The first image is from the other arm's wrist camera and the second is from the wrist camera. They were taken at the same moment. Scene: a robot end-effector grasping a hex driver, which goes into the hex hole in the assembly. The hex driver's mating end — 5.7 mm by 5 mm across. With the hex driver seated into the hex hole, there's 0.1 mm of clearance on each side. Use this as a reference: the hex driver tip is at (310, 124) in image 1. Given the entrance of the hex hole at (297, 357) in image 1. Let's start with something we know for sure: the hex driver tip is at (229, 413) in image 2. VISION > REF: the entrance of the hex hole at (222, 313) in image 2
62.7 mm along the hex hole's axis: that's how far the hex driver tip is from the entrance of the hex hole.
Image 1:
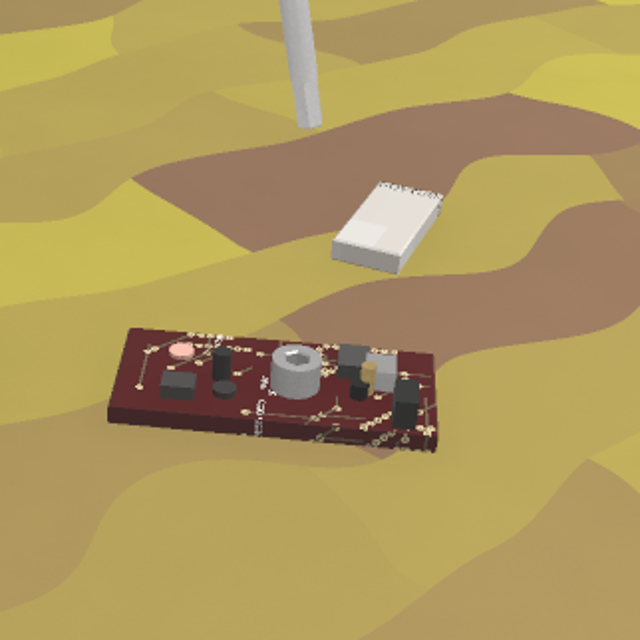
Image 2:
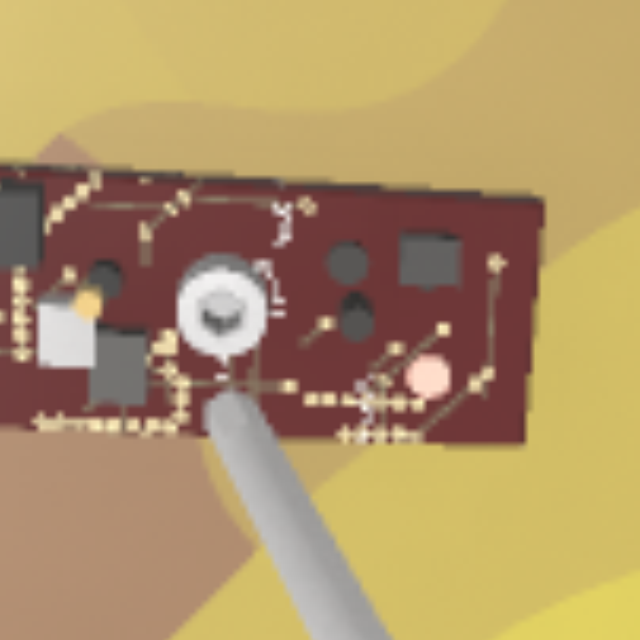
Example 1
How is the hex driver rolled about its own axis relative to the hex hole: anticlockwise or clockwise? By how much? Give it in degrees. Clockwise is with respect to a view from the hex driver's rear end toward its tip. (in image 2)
Unclear from this view: probably between 11 degrees clockwise and 25 degrees anticlockwise. I'd look again from closer, or from another side.
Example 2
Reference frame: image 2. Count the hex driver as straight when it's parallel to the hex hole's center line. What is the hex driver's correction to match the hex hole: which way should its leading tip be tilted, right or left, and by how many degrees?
Right, 13 degrees
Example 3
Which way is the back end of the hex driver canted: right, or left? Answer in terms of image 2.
It's canted right.
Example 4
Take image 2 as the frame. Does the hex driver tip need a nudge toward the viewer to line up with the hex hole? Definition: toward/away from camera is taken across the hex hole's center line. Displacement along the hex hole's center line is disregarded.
No
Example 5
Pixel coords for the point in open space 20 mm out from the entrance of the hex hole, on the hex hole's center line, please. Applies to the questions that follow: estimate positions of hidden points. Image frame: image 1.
(304, 284)
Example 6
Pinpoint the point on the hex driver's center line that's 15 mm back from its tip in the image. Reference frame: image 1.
(301, 54)
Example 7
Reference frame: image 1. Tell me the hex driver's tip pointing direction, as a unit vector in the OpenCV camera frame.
[0.17, 0.82, 0.55]
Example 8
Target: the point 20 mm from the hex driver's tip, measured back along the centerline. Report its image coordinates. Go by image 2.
(271, 491)
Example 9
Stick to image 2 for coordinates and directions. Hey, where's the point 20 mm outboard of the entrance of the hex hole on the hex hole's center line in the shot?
(218, 362)
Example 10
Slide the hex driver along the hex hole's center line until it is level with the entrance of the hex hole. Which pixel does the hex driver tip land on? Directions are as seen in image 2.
(238, 246)
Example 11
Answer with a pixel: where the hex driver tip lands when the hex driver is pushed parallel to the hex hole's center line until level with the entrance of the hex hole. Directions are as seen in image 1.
(287, 378)
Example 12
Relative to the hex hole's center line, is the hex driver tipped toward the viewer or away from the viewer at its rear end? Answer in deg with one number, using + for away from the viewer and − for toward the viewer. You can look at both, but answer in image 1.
+1
